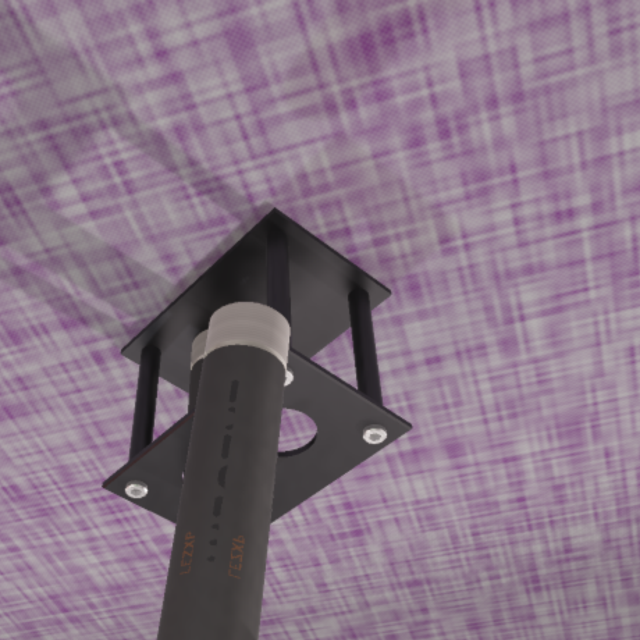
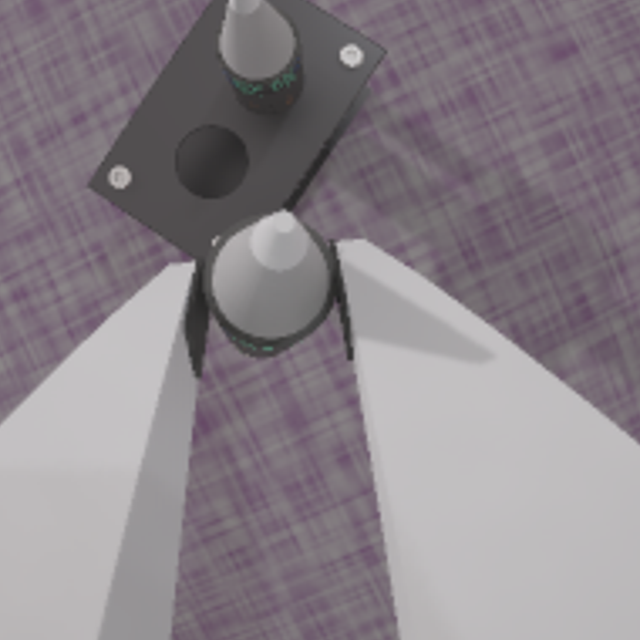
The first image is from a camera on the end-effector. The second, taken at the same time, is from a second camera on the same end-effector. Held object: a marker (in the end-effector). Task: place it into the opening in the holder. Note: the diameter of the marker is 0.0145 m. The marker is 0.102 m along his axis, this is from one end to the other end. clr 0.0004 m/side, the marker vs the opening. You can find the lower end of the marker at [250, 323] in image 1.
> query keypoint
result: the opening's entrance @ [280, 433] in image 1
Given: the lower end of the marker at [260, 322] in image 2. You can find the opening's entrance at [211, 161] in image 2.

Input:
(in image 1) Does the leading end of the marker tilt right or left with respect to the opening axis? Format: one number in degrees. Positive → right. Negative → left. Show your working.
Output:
Leading end at [250, 323]
50 mm back along its center line: [214, 586]
If it were straight, that would be at [249, 561]
The difference has a component of 36.5 px left
At about 6.86 px/mm, that's 36.5 / 6.86 = 5.3 mm
Its back end leans asin(5.3 / 50) = 6° that way, so its leading end points right
So: 6
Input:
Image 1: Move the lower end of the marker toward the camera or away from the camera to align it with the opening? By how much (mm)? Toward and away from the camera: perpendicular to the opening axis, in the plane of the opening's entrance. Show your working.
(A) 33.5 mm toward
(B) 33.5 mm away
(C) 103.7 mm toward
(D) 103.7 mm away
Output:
Leading end at [250, 323], opening at [280, 433]
Gap along the axis ≈ 3.1 mm
Pushed straight in, it lands at [250, 312]
Its miss has a component of 121.1 px toward the camera
Scale that way ≈ 3.61 px/mm
Offset = 121.1 / 3.61 = 33.5 mm
So: B
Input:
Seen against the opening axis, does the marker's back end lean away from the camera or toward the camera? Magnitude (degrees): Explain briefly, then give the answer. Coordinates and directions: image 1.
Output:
Leading end at [250, 323]
50 mm back along its center line: [214, 586]
If it were straight, that would be at [249, 561]
The difference has a component of 30.1 px away from the camera
At about 3.85 px/mm, that's 30.1 / 3.85 = 7.8 mm
Its back end leans asin(7.8 / 50) = 9° that way, so its leading end points toward the camera
So: away, 9°
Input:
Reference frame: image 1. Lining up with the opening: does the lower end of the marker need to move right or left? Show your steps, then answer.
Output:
Leading end at [250, 323], opening at [280, 433]
Gap along the axis ≈ 3.1 mm
Pushed straight in, it lands at [250, 312]
Its miss has a component of 28.4 px left
Scale that way ≈ 5.18 px/mm
Offset = 28.4 / 5.18 = 5.5 mm
So: right
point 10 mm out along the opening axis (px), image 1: [281, 471]
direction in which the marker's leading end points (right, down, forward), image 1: [0.12, -0.79, 0.60]
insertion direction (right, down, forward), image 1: [0.02, -0.69, 0.73]
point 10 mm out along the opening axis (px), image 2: [204, 156]
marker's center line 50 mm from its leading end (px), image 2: [266, 298]
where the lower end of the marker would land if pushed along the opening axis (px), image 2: [261, 321]
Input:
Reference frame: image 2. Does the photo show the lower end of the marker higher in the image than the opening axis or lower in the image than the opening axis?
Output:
lower
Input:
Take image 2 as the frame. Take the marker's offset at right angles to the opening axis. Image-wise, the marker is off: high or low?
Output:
Low
